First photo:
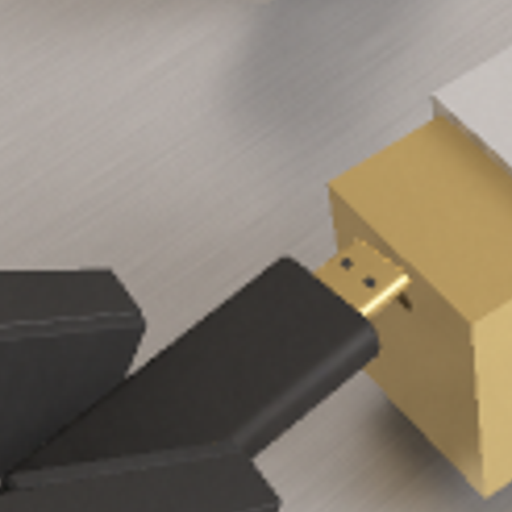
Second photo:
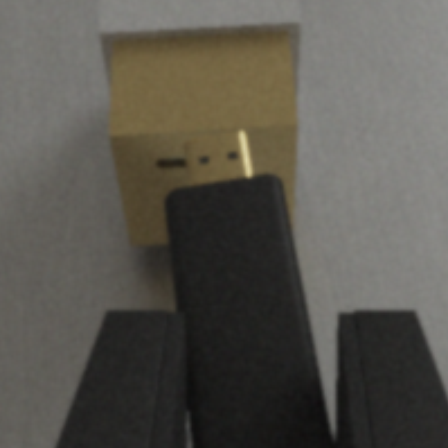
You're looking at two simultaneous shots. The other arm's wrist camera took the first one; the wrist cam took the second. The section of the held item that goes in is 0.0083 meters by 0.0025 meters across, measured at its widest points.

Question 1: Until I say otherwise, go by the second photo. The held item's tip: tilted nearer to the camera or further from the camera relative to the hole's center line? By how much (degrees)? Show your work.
Tip at (215, 139)
30 mm back along its center line: (253, 382)
If it were straight, that would be at (225, 381)
The difference has a component of 5.3 px further from the camera
At about 3.37 px/mm, that's 5.3 / 3.37 = 1.6 mm
Its rear end leans asin(1.6 / 30) = 3° that way, so its tip points nearer to the camera
Answer: nearer, 3 degrees
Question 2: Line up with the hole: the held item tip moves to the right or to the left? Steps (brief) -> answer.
Tip at (215, 139), hole at (186, 161)
Gap along the axis ≈ 2.6 mm
Pushed straight in, it lands at (214, 121)
Its miss has a component of 28.9 px to the right
Scale that way ≈ 7.44 px/mm
Offset = 28.9 / 7.44 = 3.9 mm
Answer: left
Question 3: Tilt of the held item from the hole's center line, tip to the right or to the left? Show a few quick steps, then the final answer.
Tip at (215, 139)
30 mm back along its center line: (253, 382)
If it were straight, that would be at (225, 381)
The difference has a component of 27.6 px to the right
At about 9.12 px/mm, that's 27.6 / 9.12 = 3.0 mm
Its rear end leans asin(3.0 / 30) = 6° that way, so its tip points to the left
Answer: left
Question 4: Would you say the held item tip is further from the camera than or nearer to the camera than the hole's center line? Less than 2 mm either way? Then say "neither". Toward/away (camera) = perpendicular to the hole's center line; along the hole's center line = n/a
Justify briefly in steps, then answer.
The second photo: tip at (215, 139), hole at (186, 161)
The first photo: tip at (383, 261), hole at (387, 283)
Let g be the gap along the axis, d the offset away from the second photo's camera, and s the offset to the right in the second photo
s ≈ 3.9 mm
In the second photo it looks -2.7 mm out along the axis: 0.86 g + 0.51 d - 0.01 s = -2.7
In the first photo it looks -2.1 mm across the axis (down is positive): 0.55 d + 0.83 s = -2.1
Solving: g = 2.7 mm, d = -9.7 mm
Answer: nearer
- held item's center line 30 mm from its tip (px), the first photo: (156, 445)
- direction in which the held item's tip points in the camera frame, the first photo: [0.72, -0.57, 0.41]
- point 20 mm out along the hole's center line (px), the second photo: (189, 306)
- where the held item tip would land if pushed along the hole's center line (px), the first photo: (404, 248)
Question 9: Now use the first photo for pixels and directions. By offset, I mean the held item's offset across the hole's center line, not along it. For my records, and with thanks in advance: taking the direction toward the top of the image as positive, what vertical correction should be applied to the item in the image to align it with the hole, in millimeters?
-2.2 mm
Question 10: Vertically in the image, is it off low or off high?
High
